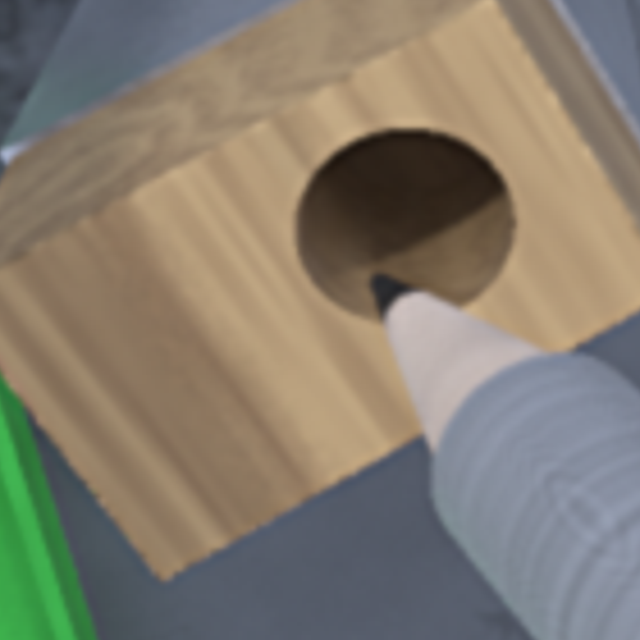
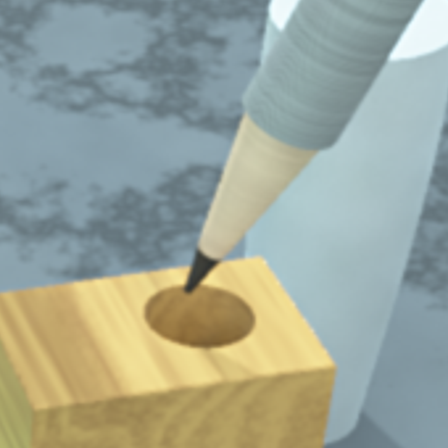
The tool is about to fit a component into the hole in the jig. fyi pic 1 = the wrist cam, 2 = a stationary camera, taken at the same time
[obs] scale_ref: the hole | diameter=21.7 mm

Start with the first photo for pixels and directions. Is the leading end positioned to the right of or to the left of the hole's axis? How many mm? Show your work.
Leading end at (378, 281), hole at (406, 226)
Gap along the axis ≈ 7.6 mm
Pushed straight in, it lands at (380, 253)
Its miss has a component of 23.6 px left
Scale that way ≈ 10.23 px/mm
Offset = 23.6 / 10.23 = 2.3 mm
Answer: left, 2.3 mm
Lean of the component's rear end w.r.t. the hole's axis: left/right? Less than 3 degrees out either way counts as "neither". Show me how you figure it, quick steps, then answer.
Leading end at (378, 281)
50 mm back along its center line: (564, 482)
If it were straight, that would be at (357, 522)
The difference has a component of 204.9 px right
At about 12.71 px/mm, that's 204.9 / 12.71 = 16.1 mm
Its rear end leans asin(16.1 / 50) = 19° that way, so its leading end points left
Answer: right
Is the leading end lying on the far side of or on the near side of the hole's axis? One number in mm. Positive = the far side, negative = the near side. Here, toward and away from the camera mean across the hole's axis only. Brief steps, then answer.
The first photo: leading end at (378, 281), hole at (406, 226)
The second photo: leading end at (187, 290), hole at (199, 315)
Let g be the gap along the axis, d the offset away from the first photo's camera, and s the offset to the right in the first photo
s ≈ -2.3 mm
In the first photo it looks 5.5 mm out along the axis: 0.36 g + 0.93 d + 0.01 s = 5.5
In the second photo it looks 4.7 mm out along the axis: 0.81 g - 0.58 d - 0.1 s = 4.7
Solving: g = 7.7 mm, d = 3.0 mm
Answer: 3.0
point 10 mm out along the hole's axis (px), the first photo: (404, 263)
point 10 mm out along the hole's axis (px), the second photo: (204, 275)
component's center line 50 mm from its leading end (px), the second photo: (304, 94)
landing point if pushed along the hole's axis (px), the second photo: (183, 321)
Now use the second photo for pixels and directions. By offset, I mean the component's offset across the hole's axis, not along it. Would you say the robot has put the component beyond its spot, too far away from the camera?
No
